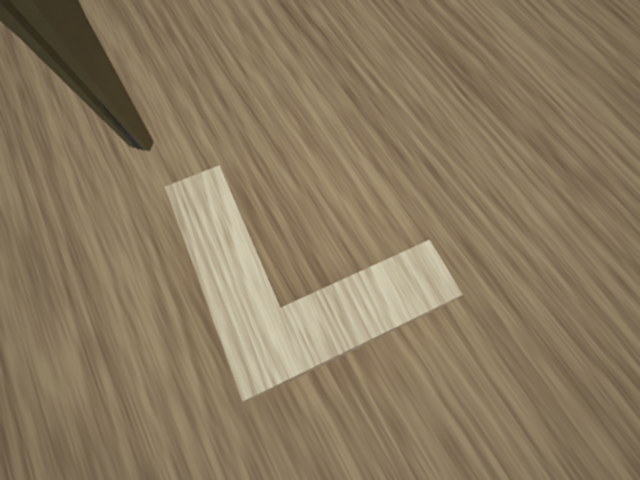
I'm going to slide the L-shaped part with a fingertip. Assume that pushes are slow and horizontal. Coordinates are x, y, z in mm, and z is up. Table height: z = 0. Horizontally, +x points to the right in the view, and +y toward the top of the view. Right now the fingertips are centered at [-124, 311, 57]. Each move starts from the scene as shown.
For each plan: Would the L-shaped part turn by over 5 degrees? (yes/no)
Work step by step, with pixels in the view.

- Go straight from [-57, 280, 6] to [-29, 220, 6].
Center of mass: [289, 289]
Path: [312, 258] to [374, 387]
Looking along the push, its line passes 17 mm left of the center of mass.
Pushing on the left turns it clockwise.
Answer: yes

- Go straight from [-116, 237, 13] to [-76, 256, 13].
Center of mass: [289, 289]
Path: [178, 345] to [271, 303]
Looking along the push, its line passes 2 mm right of the center of mass.
That leaves almost no lever to turn it.
Answer: no
